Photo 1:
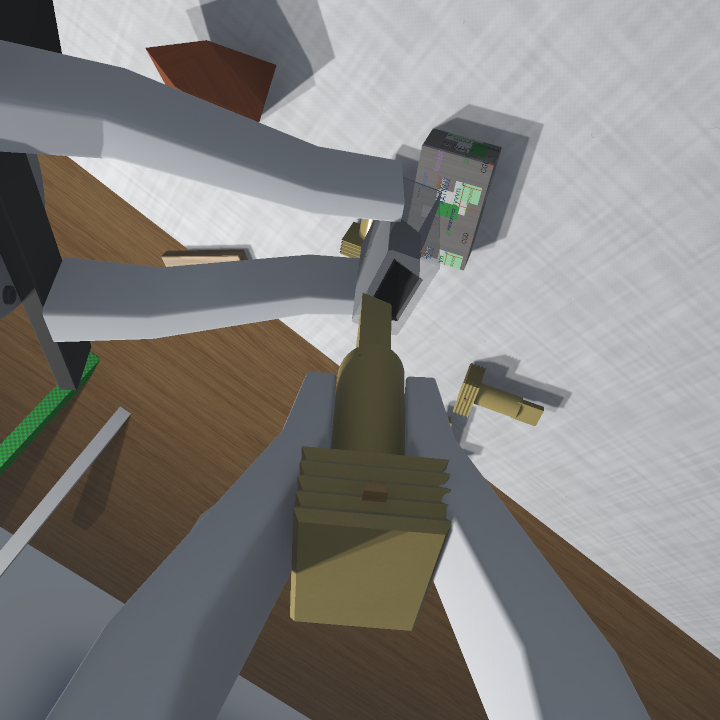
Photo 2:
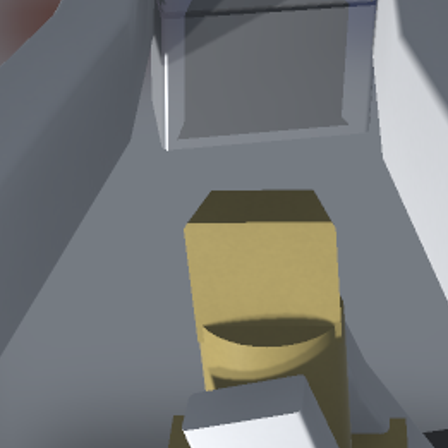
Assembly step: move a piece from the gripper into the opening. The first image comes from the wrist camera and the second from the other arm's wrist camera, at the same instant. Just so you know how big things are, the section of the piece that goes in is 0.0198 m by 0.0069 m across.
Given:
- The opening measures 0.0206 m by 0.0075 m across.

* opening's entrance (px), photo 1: (393, 295)
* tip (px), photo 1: (373, 325)
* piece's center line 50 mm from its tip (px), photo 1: (364, 508)
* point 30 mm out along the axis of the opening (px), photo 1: (386, 391)
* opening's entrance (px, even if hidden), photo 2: (258, 113)
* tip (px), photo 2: (260, 206)
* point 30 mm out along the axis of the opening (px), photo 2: (252, 293)
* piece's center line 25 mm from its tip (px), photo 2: (273, 348)
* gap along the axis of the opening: 11.6 mm
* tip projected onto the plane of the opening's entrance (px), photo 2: (262, 131)
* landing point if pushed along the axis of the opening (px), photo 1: (376, 291)

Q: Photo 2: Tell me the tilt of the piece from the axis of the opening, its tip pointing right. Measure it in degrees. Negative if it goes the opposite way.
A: -6

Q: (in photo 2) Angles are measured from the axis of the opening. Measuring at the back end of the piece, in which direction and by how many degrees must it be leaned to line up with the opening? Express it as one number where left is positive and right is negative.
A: +6°

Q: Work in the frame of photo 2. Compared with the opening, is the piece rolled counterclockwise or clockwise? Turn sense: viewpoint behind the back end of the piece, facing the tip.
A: counterclockwise

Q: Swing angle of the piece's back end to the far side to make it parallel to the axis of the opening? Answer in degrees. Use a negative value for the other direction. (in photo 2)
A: -2

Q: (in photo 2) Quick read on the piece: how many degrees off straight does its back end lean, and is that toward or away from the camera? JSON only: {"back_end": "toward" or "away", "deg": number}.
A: {"back_end": "away", "deg": 2}

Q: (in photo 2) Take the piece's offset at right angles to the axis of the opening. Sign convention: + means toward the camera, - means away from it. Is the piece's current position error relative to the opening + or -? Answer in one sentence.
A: The error is +.

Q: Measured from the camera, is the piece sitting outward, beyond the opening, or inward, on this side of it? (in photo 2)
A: Inward

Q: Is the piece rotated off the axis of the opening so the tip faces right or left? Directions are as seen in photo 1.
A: left
